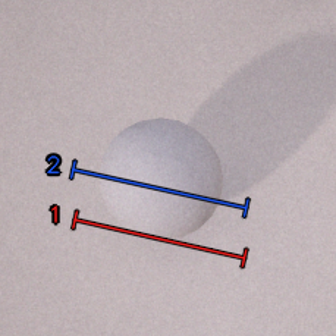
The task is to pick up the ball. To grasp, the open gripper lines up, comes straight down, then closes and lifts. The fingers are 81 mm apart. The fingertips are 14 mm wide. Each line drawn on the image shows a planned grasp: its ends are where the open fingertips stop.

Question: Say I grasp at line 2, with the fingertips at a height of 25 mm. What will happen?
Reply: It's held firmly, and lifts cleanly.
